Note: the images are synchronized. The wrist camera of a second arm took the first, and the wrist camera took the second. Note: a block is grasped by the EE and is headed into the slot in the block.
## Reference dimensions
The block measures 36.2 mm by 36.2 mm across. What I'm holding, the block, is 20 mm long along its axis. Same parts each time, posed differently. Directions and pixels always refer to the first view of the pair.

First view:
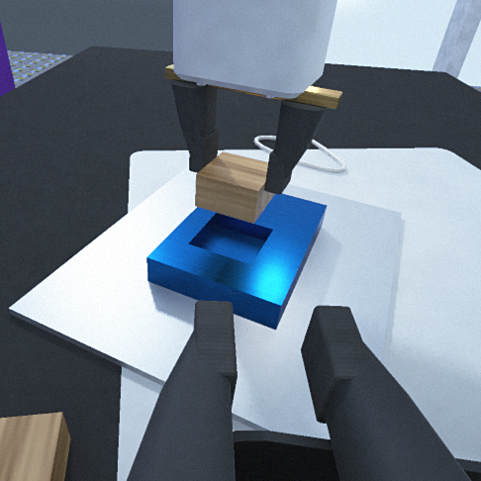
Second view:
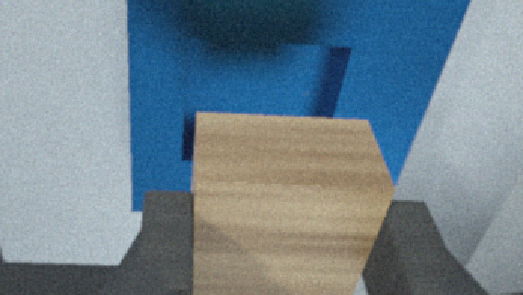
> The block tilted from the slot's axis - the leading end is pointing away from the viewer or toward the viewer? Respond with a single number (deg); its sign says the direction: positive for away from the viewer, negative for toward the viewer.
0.0

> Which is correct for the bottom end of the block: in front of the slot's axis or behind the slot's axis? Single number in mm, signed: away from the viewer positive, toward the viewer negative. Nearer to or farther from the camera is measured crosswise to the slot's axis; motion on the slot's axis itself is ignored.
0.0

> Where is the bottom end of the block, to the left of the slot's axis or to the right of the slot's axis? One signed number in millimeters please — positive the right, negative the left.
0.0

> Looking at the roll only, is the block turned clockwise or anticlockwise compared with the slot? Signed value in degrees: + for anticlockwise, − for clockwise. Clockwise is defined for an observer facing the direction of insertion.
0.0

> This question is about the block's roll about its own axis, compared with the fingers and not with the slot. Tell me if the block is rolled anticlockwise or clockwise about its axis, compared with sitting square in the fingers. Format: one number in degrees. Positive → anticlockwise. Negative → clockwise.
0.0
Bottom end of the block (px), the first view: [235, 200]

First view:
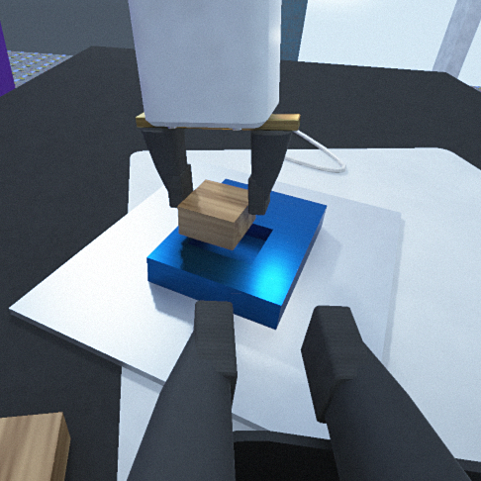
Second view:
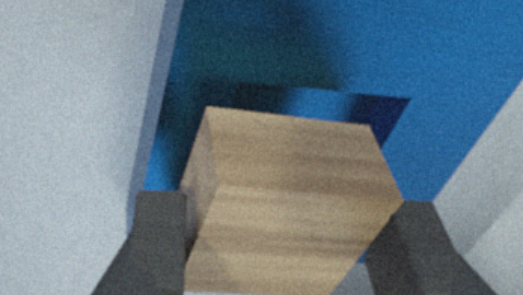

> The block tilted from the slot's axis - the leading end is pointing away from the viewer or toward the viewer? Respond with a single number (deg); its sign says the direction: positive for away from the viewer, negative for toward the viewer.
2.0

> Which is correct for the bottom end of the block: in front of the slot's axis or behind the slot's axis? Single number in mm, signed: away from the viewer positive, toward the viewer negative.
2.7

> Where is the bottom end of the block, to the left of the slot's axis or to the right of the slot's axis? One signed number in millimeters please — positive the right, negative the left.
-9.4

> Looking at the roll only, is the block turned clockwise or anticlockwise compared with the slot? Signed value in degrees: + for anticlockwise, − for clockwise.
-1.2

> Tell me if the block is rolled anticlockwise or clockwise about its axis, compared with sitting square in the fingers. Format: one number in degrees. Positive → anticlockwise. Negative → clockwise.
-10.2
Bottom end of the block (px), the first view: [218, 226]

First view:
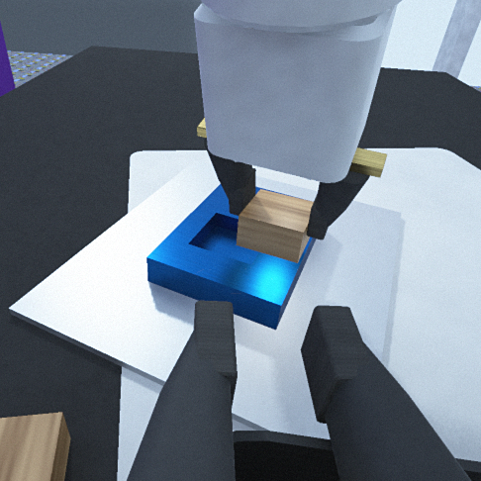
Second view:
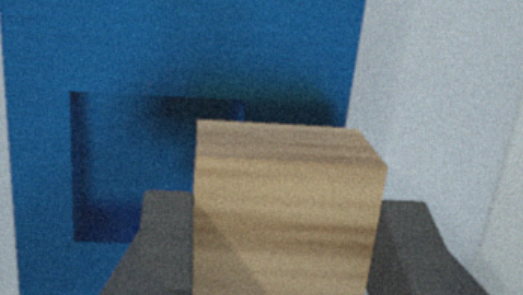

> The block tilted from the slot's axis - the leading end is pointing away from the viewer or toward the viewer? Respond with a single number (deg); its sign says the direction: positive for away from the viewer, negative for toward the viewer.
-1.8

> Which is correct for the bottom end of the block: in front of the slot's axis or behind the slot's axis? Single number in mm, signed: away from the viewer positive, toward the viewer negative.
-7.6

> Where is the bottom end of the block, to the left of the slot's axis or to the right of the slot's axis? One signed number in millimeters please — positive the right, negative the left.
26.4

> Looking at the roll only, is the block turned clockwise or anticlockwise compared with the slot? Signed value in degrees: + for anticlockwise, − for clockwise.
0.0

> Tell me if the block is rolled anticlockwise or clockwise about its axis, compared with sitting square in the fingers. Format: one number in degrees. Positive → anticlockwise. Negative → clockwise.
0.0
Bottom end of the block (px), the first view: [275, 238]

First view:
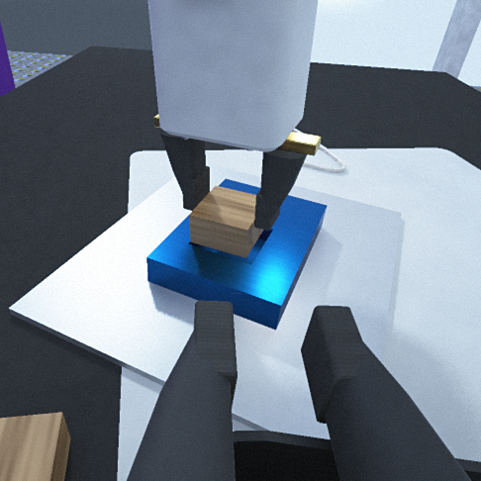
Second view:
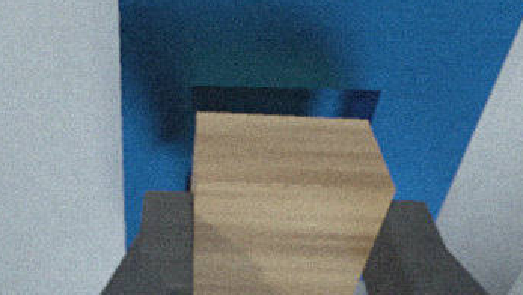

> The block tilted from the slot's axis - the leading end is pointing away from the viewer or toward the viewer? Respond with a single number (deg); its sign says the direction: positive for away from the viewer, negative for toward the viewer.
2.4

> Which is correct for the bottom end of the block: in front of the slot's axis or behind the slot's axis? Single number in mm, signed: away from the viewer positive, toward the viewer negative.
-1.3

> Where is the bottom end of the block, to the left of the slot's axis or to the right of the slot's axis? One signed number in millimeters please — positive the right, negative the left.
-1.8

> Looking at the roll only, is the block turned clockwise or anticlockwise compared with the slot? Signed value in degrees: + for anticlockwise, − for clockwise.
0.0

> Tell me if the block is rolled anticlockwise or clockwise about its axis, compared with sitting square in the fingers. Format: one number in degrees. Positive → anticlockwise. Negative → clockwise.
0.0
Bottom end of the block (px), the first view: [229, 233]

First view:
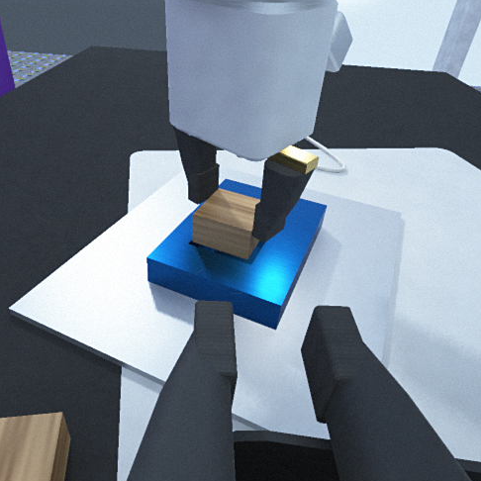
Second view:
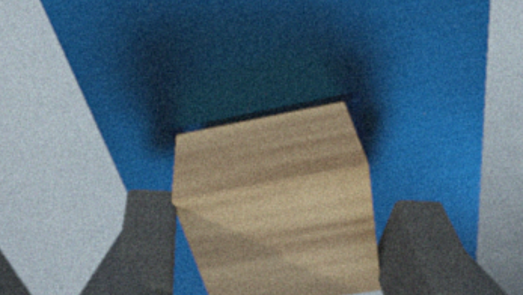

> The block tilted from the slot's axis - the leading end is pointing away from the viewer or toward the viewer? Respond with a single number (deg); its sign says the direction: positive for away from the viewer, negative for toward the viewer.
0.0

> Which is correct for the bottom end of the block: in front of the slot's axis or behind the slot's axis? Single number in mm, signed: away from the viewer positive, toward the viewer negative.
1.0

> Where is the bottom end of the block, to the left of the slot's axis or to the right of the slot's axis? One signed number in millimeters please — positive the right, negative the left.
-0.9

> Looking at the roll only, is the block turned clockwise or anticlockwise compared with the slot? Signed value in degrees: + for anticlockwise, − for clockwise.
0.0

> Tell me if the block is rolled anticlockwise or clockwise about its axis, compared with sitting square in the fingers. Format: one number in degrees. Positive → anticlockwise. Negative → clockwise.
18.0
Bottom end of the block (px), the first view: [230, 235]

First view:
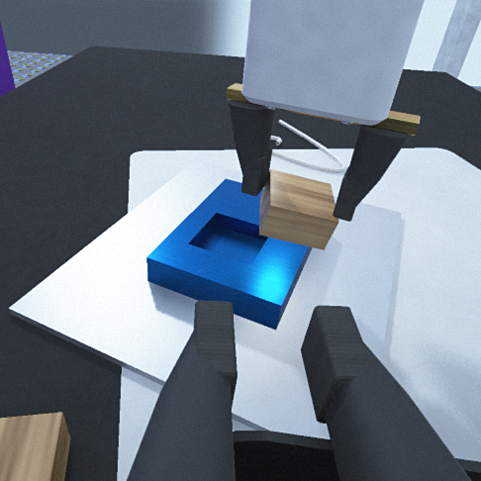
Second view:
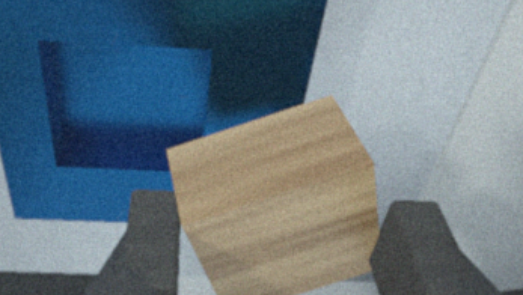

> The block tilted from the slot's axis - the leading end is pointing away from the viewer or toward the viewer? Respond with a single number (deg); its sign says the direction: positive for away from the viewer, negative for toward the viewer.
3.8

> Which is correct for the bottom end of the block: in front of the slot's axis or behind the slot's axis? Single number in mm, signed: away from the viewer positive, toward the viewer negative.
-8.2

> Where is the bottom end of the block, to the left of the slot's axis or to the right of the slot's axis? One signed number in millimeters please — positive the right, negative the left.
32.9

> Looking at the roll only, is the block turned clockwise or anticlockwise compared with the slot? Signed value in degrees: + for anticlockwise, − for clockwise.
19.2

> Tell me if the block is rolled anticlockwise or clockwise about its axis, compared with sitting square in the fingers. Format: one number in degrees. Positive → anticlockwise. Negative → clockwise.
19.1
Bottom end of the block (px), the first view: [290, 222]
